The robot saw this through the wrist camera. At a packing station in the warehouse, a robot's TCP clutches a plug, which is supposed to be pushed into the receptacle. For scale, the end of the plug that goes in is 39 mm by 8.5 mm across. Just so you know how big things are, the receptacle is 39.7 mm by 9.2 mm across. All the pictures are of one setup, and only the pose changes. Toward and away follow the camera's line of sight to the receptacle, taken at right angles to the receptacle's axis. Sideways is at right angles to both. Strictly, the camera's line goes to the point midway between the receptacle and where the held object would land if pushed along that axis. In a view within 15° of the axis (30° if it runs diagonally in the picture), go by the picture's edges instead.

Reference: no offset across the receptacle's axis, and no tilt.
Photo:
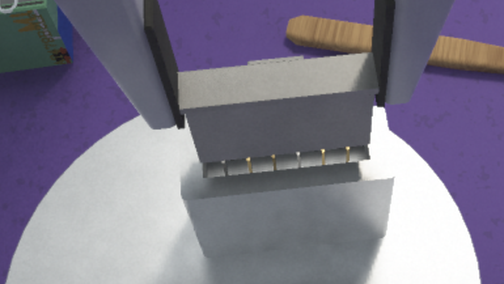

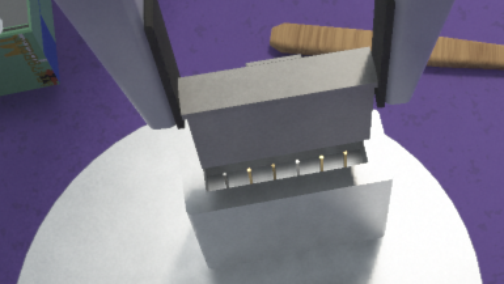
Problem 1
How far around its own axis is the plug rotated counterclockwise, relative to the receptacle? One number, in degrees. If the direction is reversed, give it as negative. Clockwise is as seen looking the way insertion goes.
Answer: 0

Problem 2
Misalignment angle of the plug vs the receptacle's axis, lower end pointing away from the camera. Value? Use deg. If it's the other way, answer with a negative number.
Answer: -1

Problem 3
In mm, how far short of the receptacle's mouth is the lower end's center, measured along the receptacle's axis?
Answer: 10.9 mm

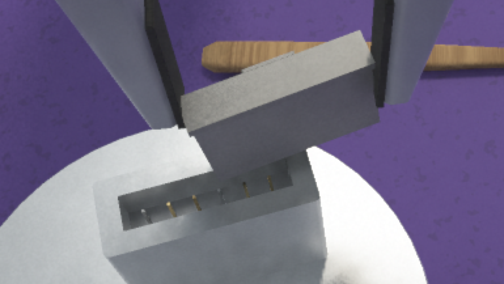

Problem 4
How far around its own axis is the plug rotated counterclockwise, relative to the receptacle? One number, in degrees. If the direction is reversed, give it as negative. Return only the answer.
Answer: 4

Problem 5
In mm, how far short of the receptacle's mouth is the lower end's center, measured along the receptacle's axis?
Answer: 4.4 mm

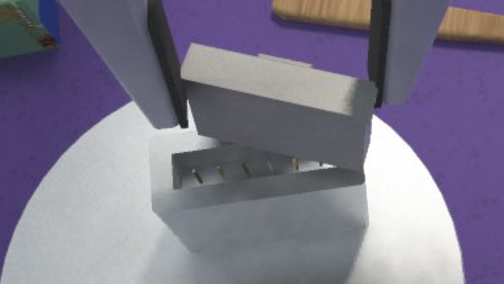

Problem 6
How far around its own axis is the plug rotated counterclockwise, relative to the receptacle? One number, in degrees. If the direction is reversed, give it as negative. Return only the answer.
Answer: -21

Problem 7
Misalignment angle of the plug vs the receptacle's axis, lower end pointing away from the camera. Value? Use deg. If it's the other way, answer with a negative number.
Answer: -5

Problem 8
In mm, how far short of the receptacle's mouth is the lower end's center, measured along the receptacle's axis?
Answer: 5.2 mm
